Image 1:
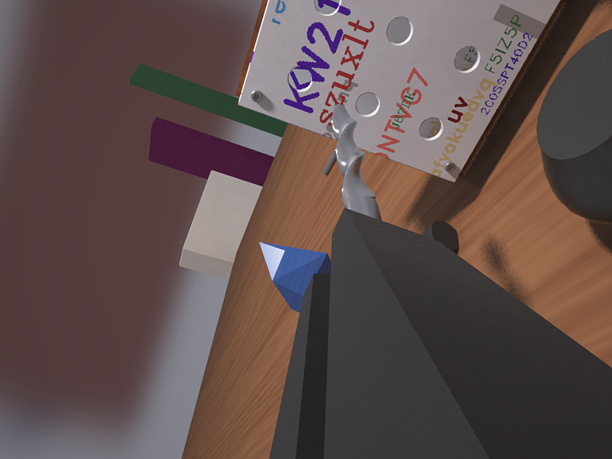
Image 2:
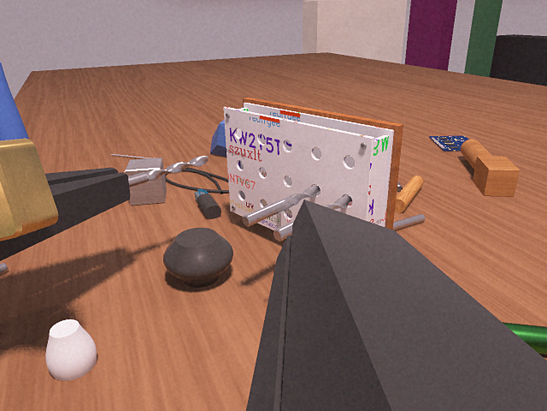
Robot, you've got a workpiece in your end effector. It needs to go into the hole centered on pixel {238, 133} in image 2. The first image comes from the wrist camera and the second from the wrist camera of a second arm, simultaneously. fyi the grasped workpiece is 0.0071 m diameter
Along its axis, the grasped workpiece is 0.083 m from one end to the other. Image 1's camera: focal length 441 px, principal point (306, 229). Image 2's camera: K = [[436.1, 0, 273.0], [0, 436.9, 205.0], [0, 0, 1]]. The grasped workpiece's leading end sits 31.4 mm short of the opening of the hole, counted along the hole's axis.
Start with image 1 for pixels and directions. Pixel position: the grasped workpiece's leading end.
(342, 114)
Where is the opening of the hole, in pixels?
(300, 79)
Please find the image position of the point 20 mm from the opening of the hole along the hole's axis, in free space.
(300, 92)
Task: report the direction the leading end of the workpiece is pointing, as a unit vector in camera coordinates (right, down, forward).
[-0.02, -0.62, 0.78]
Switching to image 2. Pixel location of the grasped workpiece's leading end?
(206, 159)
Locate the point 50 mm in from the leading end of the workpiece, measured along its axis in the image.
(140, 178)
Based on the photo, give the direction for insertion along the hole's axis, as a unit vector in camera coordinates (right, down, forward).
[0.70, -0.31, 0.64]
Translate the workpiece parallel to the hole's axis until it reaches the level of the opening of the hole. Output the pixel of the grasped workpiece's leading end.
(239, 149)
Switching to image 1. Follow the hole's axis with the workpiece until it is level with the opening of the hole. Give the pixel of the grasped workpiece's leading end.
(334, 89)
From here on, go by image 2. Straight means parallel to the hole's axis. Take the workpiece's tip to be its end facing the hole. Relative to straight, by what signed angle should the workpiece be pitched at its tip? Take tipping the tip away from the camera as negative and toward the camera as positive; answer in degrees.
-9°
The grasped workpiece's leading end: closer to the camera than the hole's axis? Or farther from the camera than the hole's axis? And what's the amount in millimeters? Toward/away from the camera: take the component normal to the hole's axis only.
Farther, 3.7 mm
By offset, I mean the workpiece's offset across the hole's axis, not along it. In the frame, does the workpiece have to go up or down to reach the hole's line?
It has to go up in the frame.
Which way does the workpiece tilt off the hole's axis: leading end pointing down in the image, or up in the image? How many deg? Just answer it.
0 degrees
